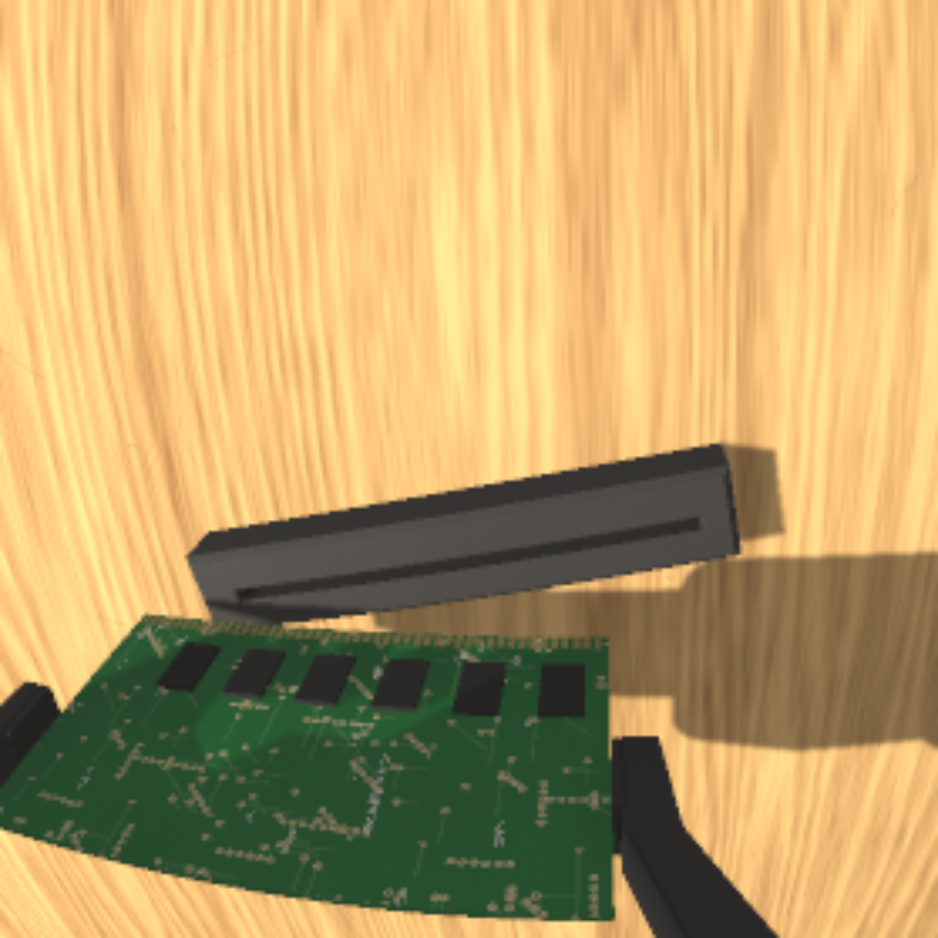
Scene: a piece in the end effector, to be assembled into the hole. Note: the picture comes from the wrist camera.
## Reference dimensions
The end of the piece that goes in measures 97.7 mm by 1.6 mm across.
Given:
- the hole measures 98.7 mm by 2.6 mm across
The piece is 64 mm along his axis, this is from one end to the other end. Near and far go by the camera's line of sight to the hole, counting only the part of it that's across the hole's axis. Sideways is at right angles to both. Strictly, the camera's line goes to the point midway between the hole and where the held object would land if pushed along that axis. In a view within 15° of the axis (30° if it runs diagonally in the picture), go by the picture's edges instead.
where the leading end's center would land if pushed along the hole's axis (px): (369, 606)
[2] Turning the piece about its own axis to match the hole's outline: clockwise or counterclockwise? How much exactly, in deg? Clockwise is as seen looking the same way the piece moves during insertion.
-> 11 degrees counterclockwise
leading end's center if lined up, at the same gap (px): (442, 593)
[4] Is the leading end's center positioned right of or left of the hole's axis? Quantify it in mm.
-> 12.2 mm left
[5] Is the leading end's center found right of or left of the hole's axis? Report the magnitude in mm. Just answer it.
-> 12.2 mm left
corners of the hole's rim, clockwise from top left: (242, 590), (692, 520), (694, 532), (246, 601)
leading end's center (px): (356, 633)
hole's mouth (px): (451, 566)
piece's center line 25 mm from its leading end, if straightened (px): (319, 713)
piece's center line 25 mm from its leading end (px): (319, 713)
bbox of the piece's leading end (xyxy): [155, 614, 594, 643]
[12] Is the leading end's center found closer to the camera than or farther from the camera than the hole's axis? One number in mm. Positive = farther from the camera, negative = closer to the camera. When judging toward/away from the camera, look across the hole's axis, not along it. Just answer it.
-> 16.6
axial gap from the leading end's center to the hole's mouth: 10.3 mm
